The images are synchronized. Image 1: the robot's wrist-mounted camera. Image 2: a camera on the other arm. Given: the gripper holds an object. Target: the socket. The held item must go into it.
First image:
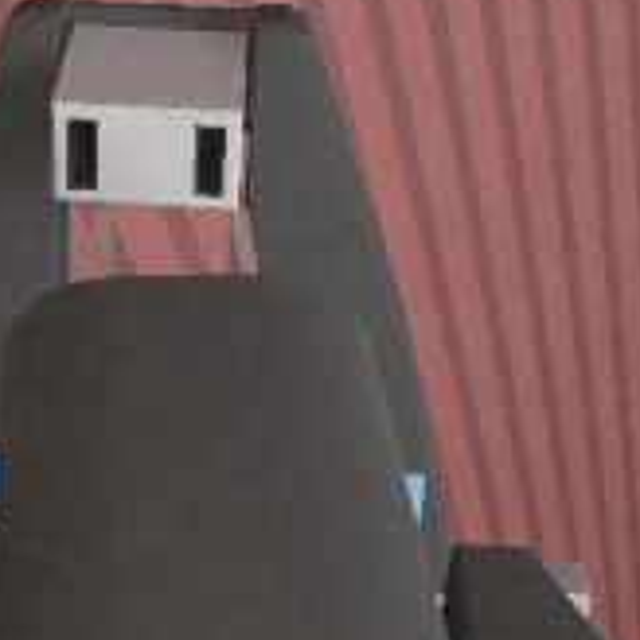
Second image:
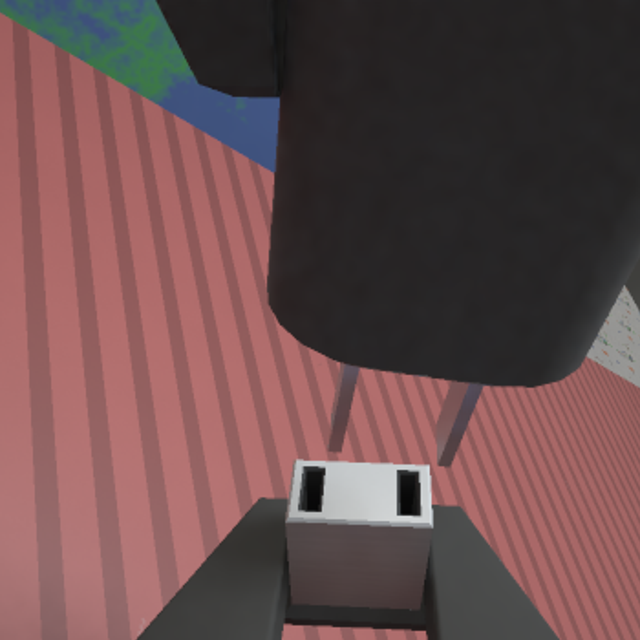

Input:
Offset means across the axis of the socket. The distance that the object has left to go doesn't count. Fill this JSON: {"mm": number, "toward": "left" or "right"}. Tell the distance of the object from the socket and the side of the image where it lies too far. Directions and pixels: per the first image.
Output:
{"mm": 3.4, "toward": "right"}

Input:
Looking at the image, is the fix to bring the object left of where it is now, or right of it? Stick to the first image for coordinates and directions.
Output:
The fix is to bring it left.

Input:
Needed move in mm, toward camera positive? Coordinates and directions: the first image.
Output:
1.7 mm

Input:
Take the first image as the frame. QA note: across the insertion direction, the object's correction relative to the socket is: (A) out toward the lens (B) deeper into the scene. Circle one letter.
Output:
A

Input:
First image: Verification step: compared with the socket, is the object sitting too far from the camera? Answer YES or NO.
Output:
YES

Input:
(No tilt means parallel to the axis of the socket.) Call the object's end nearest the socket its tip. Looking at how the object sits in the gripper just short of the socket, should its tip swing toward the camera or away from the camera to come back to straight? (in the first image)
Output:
Its tip should swing 3.1° away from the camera.

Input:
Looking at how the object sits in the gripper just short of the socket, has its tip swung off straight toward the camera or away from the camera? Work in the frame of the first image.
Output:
Its tip has swung 3.1° toward the camera.

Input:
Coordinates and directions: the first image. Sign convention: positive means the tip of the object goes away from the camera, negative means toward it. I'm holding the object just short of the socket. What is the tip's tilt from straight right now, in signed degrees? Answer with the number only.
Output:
-3.1

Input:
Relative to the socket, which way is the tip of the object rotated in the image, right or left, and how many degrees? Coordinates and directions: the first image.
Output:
Left, 8.1 degrees

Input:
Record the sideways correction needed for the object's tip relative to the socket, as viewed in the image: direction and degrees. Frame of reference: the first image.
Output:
Right, 8.1°
